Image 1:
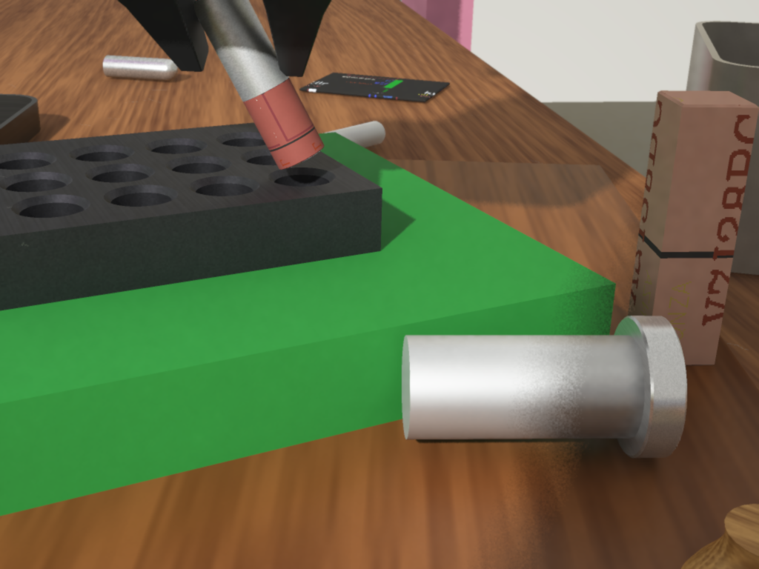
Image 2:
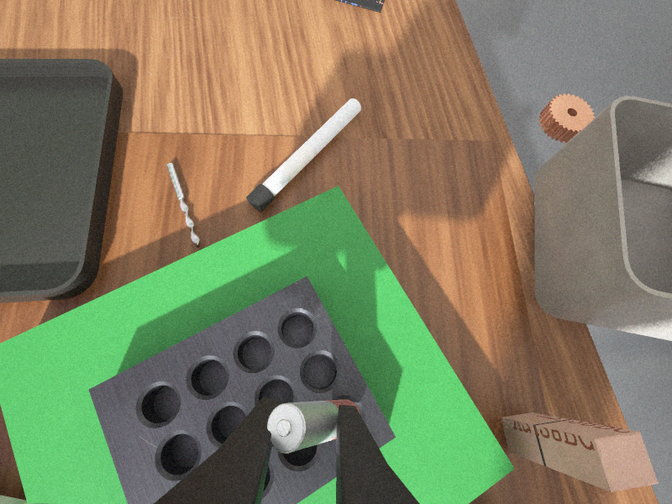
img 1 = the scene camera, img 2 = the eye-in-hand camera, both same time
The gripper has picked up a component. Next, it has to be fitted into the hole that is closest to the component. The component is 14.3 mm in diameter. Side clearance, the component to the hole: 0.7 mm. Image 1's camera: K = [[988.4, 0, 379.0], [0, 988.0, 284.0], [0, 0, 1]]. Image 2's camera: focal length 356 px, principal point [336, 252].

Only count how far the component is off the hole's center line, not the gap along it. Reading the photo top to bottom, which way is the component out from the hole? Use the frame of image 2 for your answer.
Toward the top

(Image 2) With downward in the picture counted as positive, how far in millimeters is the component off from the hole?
-1.0 mm

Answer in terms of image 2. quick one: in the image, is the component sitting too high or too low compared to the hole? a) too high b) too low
a

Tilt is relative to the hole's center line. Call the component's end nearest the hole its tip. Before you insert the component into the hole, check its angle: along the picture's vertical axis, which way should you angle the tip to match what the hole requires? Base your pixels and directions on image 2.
Up

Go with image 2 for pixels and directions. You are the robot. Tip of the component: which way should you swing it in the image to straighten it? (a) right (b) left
b

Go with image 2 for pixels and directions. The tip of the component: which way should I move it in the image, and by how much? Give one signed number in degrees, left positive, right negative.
28°

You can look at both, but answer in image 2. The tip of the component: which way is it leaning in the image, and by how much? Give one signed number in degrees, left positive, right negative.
-28°
